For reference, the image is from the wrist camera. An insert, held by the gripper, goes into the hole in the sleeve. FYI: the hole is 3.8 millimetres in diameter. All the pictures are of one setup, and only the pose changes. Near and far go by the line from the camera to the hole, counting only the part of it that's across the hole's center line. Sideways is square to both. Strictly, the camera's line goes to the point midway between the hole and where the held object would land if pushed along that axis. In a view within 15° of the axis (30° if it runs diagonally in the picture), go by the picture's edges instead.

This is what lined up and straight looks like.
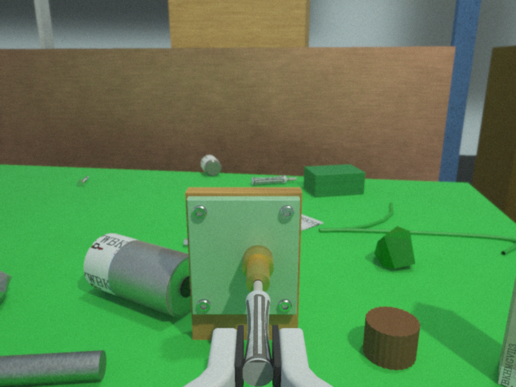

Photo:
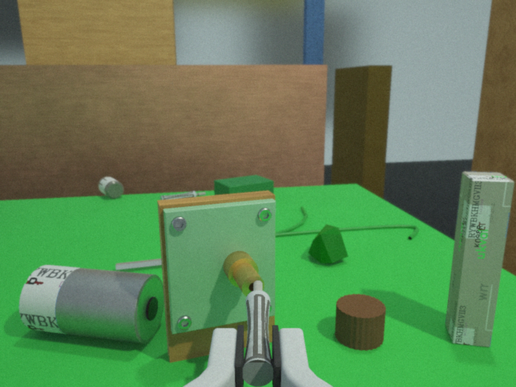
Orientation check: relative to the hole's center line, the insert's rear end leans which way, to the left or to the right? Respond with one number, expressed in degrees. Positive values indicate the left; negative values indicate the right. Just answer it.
17
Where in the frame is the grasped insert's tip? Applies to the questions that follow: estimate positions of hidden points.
[258, 284]
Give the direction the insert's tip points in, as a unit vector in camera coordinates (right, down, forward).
[0.00, -0.29, 0.96]
